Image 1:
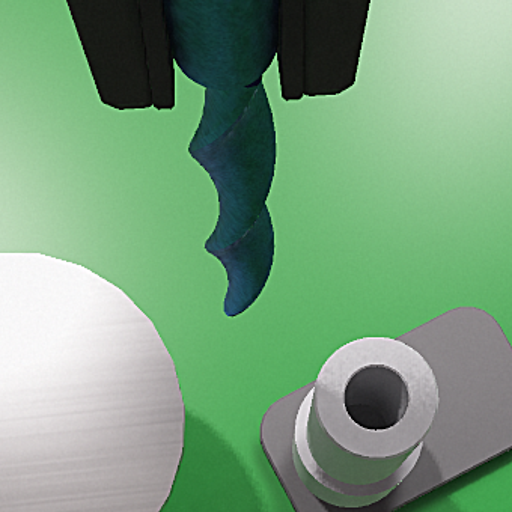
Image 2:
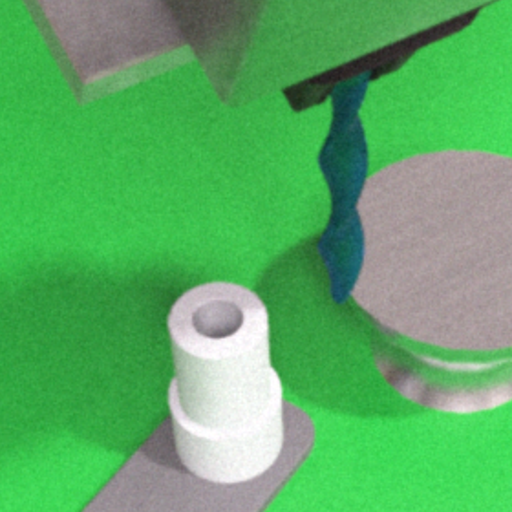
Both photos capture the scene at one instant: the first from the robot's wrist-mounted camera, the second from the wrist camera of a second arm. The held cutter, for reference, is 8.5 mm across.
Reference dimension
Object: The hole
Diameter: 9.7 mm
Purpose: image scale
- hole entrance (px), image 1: (376, 397)
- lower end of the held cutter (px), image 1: (242, 289)
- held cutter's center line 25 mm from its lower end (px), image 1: (236, 201)
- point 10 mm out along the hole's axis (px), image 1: (385, 379)
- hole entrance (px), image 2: (217, 318)
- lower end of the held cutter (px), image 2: (340, 286)
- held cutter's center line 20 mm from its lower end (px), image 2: (341, 210)
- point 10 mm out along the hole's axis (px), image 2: (214, 283)
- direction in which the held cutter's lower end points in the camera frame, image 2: [-0.01, 0.62, 0.78]
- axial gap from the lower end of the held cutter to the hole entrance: 10.8 mm
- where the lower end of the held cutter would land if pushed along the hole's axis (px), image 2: (339, 323)
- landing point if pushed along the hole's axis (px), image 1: (244, 317)

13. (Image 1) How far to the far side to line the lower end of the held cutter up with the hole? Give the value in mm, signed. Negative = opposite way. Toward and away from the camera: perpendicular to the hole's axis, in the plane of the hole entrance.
-8.7
